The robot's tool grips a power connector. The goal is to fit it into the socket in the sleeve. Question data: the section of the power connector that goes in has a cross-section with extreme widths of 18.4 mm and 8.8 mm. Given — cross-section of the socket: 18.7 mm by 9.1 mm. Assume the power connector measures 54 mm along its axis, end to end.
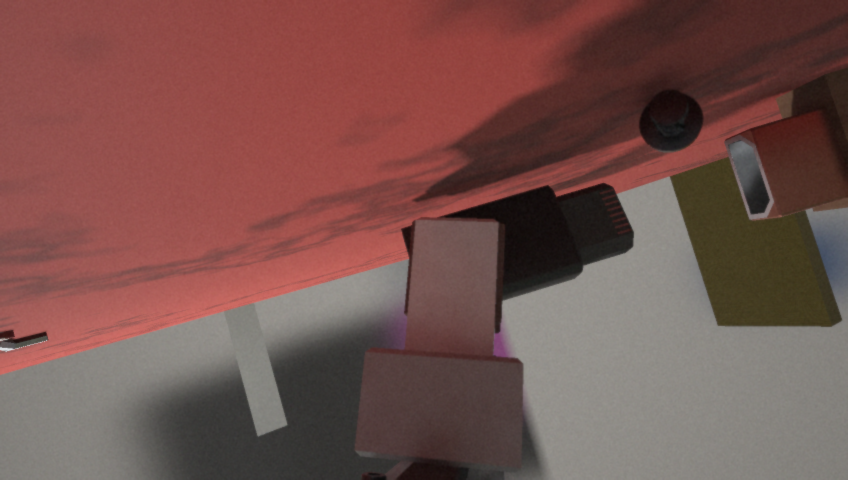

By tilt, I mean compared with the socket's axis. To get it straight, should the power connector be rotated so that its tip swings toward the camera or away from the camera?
Toward the camera

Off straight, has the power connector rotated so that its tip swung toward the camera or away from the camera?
Away from the camera

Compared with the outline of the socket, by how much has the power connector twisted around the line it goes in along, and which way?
Anticlockwise, 14.8°.

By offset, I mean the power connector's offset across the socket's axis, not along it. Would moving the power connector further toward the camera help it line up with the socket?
Yes

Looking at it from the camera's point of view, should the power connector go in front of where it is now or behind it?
front

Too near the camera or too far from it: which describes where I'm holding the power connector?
Too far from it.
